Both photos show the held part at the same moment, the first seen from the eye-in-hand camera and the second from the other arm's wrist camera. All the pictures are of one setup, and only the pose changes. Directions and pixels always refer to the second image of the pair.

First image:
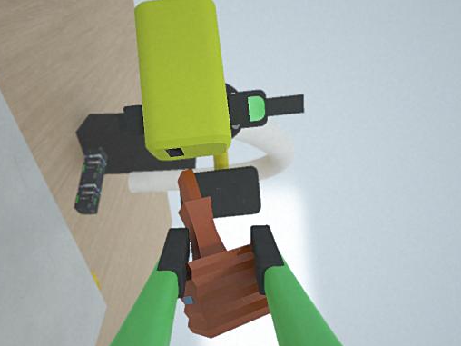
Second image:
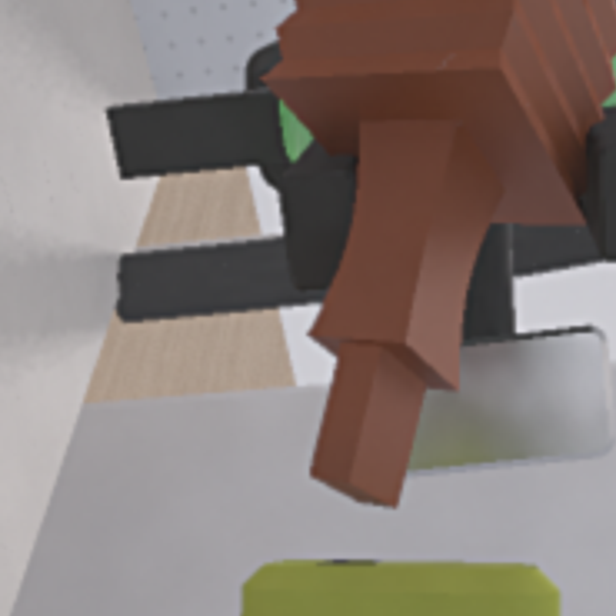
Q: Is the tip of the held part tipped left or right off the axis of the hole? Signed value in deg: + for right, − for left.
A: -13
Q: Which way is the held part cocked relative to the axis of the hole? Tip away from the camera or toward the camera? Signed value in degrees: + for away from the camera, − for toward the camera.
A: -7
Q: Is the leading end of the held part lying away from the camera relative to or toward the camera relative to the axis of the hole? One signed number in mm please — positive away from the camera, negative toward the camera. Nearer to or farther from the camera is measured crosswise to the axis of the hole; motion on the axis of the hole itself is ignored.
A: -10.0
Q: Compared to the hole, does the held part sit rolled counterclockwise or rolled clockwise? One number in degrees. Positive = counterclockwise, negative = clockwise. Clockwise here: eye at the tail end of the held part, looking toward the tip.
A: -20
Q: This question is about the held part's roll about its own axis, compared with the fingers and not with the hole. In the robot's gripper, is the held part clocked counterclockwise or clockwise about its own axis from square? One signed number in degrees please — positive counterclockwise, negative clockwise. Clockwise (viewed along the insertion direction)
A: -19
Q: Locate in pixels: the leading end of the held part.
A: x=354, y=493

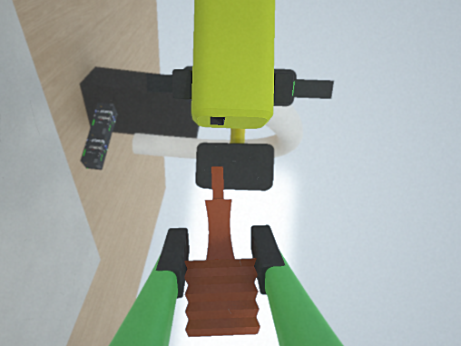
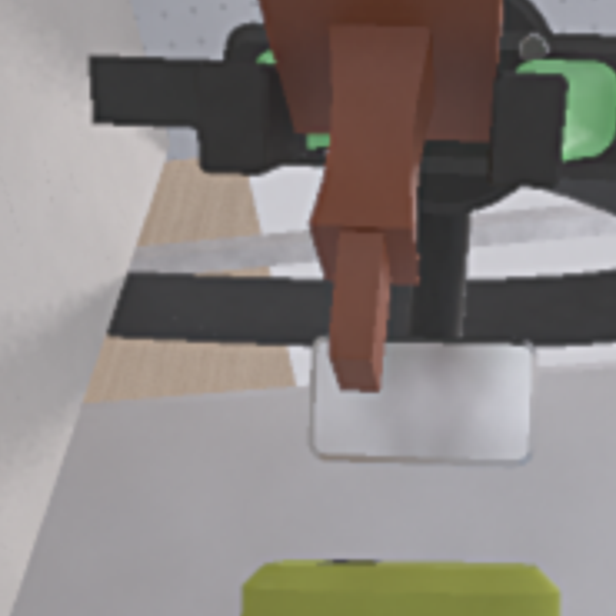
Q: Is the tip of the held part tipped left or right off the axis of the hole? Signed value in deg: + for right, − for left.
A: -4
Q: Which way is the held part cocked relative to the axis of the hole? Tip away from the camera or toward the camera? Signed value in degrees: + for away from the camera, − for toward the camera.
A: -11
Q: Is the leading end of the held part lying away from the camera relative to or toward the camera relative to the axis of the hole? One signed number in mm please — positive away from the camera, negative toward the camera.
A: -3.2
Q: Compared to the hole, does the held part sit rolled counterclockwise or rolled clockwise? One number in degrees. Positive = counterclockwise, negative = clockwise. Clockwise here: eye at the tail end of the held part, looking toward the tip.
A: 2
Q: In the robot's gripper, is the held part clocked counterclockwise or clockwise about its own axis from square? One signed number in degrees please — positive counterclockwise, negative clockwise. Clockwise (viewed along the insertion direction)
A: 0
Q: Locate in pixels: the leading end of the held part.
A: x=354, y=376

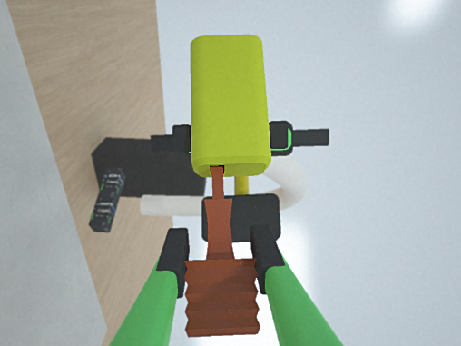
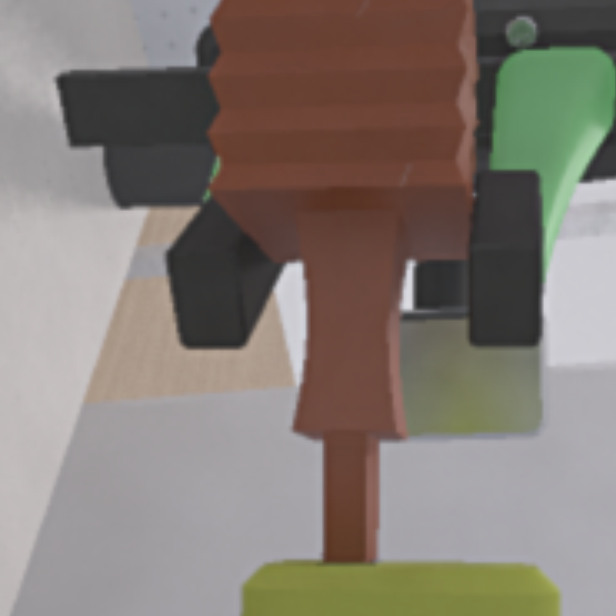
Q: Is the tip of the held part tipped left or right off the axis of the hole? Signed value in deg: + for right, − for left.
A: 0
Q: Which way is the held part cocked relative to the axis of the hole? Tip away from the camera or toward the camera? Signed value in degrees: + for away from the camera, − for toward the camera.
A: 0
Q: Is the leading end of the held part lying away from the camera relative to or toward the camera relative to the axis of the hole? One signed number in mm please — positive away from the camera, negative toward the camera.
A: 0.0
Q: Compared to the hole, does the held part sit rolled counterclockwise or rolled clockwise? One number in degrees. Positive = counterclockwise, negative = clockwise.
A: 0
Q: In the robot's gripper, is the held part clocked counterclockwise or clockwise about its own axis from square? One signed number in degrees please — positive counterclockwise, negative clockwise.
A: 0
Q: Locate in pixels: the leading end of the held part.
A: x=351, y=560

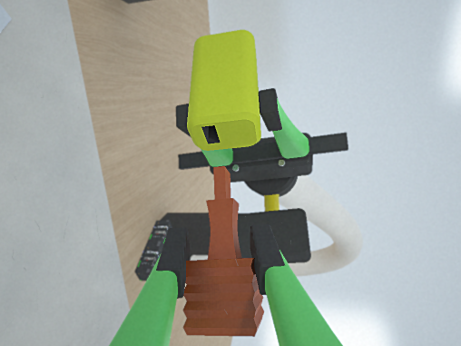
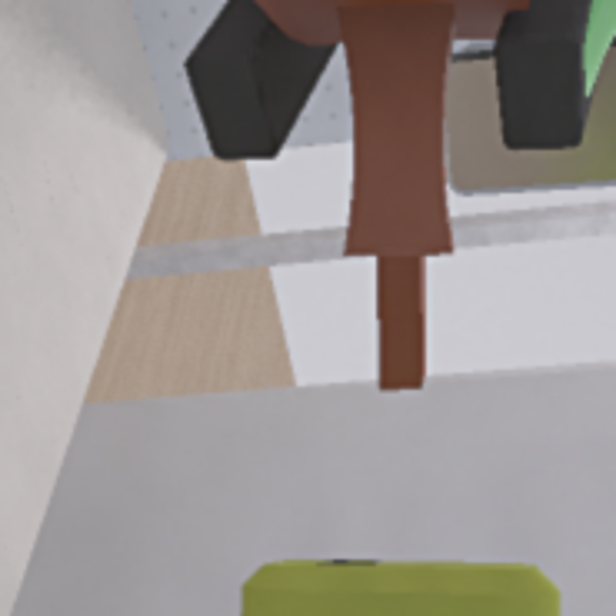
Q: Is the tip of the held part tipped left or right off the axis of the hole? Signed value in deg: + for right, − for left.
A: 2
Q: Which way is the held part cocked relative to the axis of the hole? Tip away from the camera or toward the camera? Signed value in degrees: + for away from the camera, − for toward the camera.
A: 15
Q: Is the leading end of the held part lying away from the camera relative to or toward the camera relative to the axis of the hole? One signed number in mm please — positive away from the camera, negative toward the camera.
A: -0.2
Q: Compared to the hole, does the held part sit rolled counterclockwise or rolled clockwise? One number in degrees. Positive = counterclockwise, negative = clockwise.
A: 2
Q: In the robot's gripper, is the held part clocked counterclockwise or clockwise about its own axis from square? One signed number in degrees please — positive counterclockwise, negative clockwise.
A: 13
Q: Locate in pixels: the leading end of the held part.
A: x=403, y=383

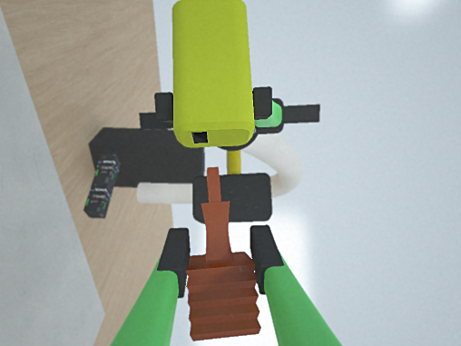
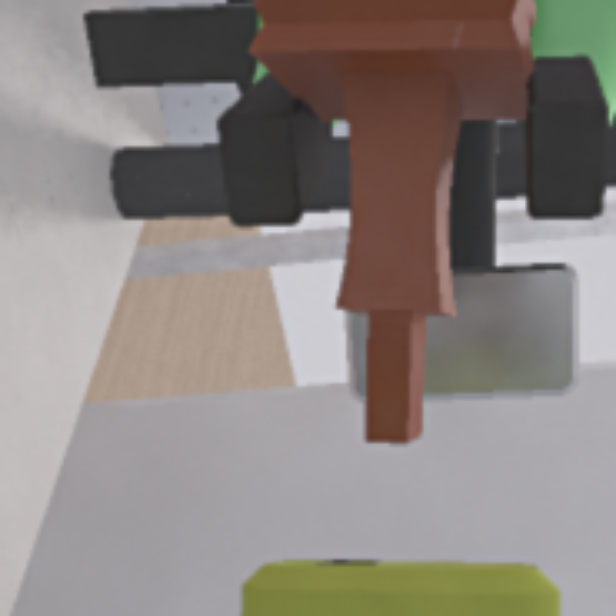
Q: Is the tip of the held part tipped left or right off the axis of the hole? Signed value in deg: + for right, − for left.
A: -1
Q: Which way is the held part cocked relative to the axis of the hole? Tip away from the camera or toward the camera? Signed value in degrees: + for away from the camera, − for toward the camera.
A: 9
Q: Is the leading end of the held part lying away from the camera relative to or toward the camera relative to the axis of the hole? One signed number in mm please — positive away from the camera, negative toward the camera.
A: -0.2
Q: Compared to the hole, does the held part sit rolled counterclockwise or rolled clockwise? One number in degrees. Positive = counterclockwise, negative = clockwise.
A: -3
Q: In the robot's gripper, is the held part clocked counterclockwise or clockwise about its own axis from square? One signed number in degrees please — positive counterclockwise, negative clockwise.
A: -3
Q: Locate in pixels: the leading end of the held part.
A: x=394, y=440
